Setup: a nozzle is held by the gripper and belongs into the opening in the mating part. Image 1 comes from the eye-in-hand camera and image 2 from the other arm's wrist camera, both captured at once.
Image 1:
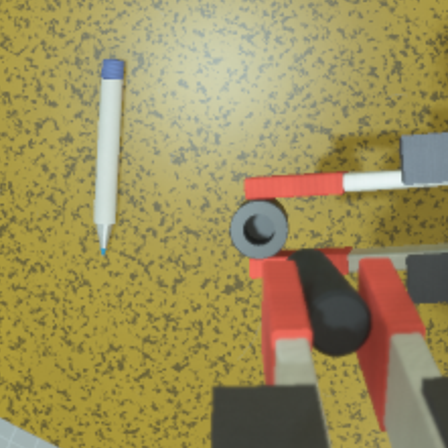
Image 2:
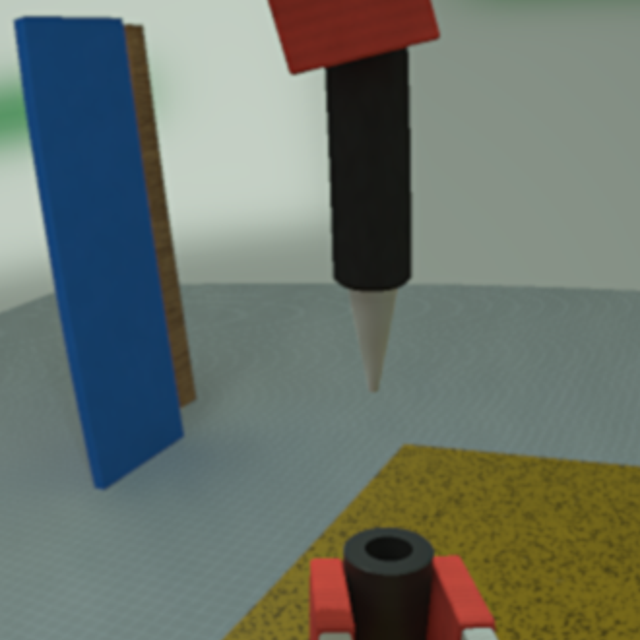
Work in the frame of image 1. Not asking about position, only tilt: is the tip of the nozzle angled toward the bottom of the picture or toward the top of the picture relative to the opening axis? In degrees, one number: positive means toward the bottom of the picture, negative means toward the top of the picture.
-1
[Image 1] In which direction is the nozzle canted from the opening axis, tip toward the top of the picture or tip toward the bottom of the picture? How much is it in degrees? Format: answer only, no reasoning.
up, 1°
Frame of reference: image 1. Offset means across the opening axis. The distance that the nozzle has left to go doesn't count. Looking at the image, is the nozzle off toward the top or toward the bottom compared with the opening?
It's off toward the bottom of the image.
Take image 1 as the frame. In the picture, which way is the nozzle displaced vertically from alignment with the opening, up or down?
Down
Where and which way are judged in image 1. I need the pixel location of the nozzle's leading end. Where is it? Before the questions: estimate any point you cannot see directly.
[299, 261]
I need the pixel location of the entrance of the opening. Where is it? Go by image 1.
[258, 230]
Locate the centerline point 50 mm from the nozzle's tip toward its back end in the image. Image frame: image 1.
[321, 296]
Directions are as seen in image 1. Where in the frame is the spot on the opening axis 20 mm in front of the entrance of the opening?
[257, 236]
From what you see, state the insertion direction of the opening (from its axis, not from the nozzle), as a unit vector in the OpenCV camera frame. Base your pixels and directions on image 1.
[0.10, 0.04, 0.99]
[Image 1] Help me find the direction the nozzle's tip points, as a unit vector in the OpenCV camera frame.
[0.02, 0.01, 1.00]
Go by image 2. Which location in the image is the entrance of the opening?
[388, 548]
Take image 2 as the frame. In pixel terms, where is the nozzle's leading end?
[373, 390]
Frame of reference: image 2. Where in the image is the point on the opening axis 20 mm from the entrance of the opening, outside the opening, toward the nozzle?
[392, 462]
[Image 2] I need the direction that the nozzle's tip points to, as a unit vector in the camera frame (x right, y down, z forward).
[0.06, 0.89, 0.44]
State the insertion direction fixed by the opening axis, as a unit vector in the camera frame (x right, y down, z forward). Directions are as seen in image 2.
[0.03, 0.93, 0.38]
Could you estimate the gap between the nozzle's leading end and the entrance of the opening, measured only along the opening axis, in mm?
40.0 mm
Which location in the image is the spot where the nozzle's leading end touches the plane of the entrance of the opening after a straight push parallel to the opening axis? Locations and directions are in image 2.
[367, 581]
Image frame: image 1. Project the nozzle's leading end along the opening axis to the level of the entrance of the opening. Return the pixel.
[297, 244]
